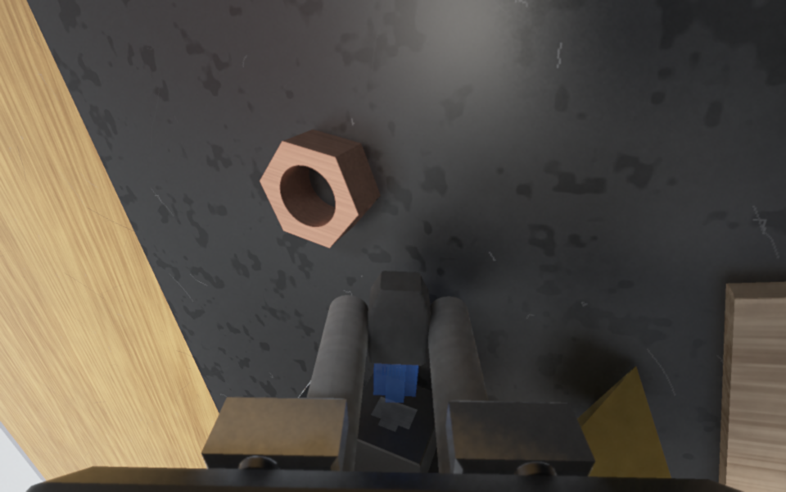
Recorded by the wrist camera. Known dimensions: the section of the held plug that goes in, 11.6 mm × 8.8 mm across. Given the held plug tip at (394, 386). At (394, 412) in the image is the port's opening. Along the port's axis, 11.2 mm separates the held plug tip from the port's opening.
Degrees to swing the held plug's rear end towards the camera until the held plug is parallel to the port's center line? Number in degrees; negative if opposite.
-1
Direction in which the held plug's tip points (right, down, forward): [-0.04, 0.86, 0.51]

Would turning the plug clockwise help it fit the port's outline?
Yes.

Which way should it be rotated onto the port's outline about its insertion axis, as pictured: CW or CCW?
CW
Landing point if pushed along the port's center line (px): (394, 412)
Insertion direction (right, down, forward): [0.00, 0.87, 0.50]
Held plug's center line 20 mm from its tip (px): (397, 334)
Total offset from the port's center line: 0 mm
